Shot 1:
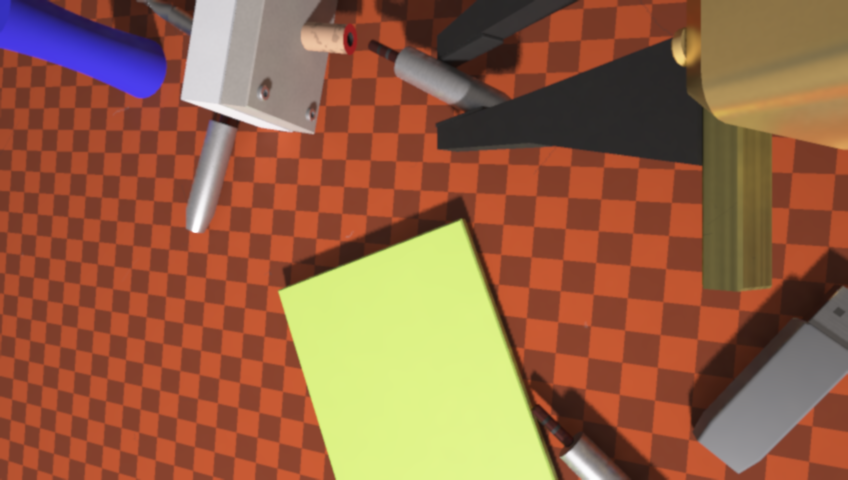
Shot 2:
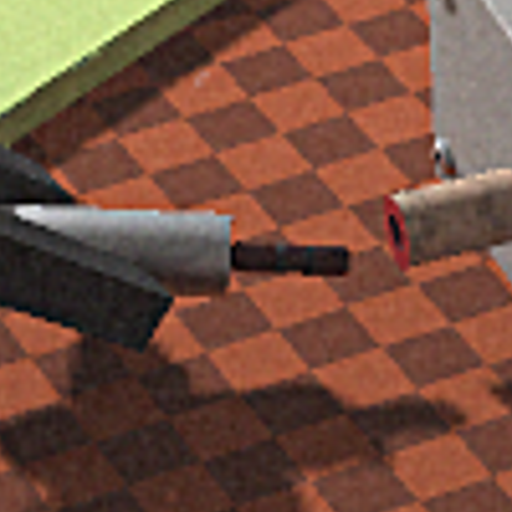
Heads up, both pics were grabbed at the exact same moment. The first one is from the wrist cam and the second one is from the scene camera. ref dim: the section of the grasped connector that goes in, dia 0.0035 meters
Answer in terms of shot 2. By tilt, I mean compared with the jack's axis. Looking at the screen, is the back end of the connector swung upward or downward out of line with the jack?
upward

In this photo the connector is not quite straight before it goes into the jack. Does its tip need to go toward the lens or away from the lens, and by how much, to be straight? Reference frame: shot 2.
Away from the lens, 14°

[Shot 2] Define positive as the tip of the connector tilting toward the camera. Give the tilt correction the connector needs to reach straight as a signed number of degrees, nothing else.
-14

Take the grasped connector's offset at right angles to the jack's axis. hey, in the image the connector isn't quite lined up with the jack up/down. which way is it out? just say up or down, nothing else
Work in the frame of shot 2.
down

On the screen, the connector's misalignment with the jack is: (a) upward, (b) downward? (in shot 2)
(b) downward

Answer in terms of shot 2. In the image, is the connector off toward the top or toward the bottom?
Bottom

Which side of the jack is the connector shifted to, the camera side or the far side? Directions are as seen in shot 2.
The far side, 2 mm.
